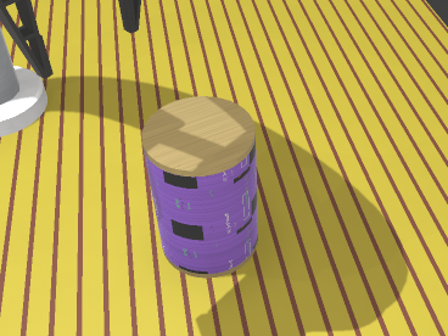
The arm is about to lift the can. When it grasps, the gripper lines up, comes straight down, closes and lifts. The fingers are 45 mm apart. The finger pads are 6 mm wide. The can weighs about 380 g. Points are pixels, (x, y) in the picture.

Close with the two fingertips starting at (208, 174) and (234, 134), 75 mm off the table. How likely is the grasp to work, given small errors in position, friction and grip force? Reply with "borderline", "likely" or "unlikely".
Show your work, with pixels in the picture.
Way in: a finger hits the can at (207, 139).
Answer: unlikely
